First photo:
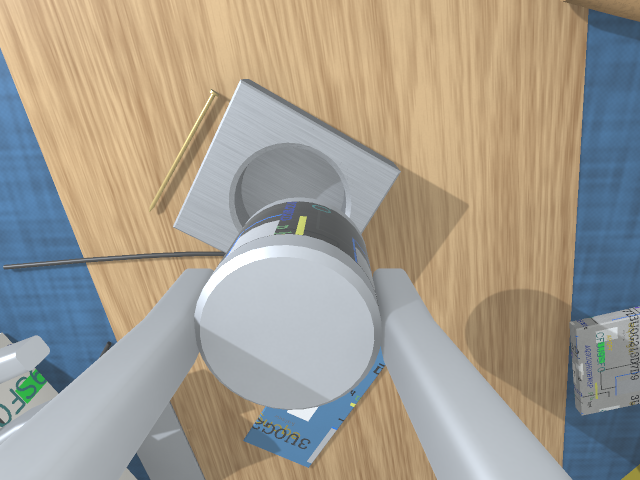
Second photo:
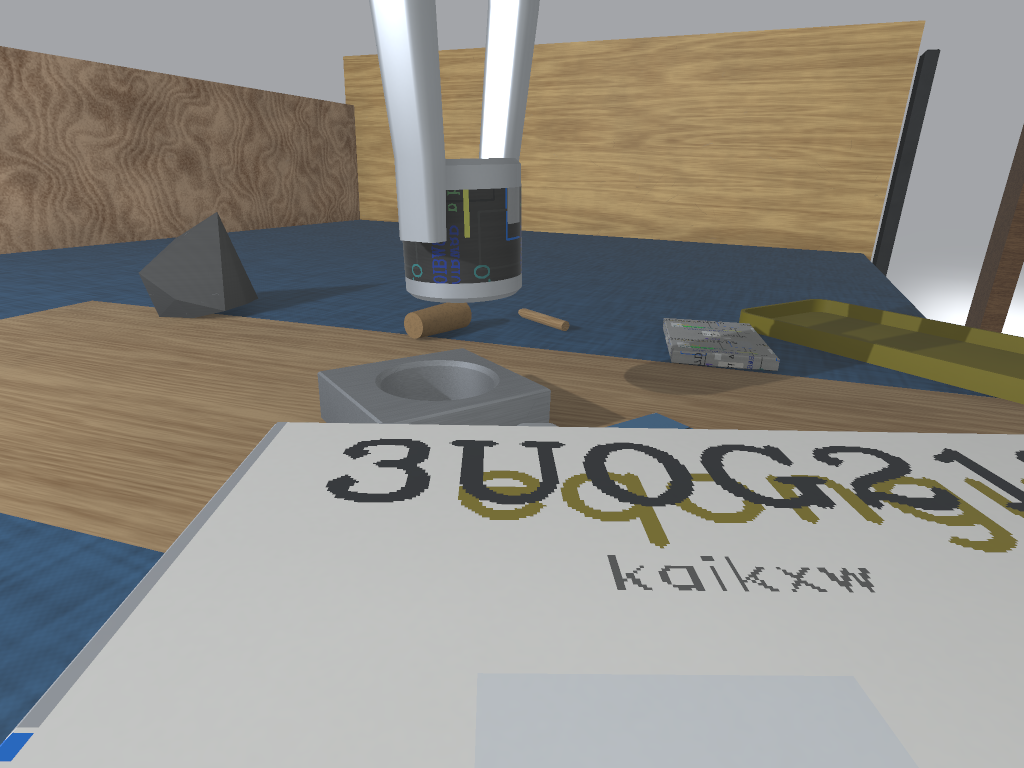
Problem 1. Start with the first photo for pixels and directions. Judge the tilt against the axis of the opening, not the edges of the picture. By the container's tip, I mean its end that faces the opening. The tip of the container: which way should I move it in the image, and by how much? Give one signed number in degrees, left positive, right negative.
2°
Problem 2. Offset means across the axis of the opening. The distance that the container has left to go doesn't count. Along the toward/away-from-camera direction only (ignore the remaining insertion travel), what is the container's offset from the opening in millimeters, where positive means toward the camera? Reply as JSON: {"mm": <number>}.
{"mm": -8}
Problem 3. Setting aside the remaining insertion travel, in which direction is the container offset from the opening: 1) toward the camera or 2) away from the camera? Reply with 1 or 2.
2
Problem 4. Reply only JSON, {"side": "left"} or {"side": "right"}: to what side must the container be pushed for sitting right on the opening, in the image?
{"side": "left"}
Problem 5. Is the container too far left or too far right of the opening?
right
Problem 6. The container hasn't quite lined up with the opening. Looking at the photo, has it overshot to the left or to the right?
It has overshot to the right.
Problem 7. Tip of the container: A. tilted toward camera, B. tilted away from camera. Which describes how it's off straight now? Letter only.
B
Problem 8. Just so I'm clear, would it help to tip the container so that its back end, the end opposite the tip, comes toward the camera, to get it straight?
No
